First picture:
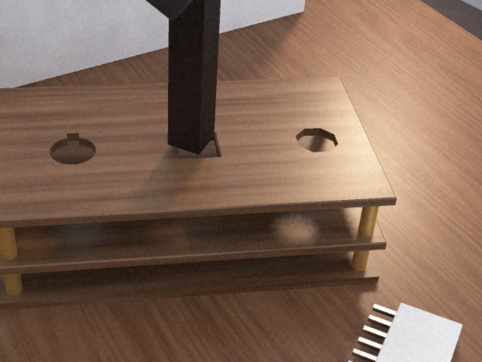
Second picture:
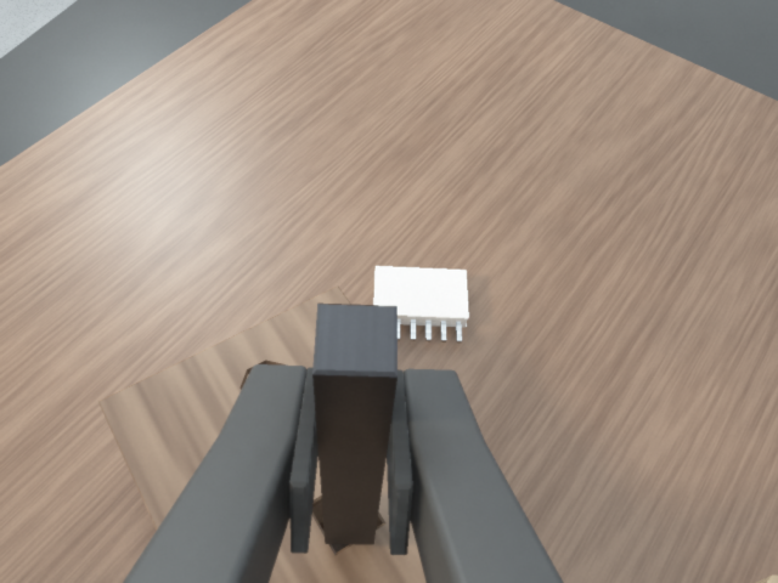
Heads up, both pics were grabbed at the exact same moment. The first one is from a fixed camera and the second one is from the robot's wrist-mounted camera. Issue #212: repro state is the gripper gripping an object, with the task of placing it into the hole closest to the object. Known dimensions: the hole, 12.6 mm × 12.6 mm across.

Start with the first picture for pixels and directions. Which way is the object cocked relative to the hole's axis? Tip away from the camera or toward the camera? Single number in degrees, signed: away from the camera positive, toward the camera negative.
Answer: 0
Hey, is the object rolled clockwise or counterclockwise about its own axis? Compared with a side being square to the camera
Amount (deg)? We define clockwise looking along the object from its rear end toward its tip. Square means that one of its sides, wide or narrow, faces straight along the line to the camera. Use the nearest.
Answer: 26° clockwise
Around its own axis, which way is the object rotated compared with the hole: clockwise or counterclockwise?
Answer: clockwise
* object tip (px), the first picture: (191, 141)
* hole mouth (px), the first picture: (197, 145)
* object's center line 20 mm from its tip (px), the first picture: (192, 88)
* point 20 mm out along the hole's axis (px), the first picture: (199, 92)
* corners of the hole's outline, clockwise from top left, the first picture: (176, 134), (214, 133), (219, 156), (180, 157)
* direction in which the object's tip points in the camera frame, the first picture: [-0.06, 0.78, 0.62]
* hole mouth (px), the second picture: (345, 514)
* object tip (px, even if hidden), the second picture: (350, 520)
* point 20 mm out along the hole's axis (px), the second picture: (346, 485)
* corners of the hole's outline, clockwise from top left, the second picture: (309, 505), (355, 477), (383, 522), (336, 552)
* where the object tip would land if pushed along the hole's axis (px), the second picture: (350, 522)
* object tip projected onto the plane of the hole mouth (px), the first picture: (190, 145)
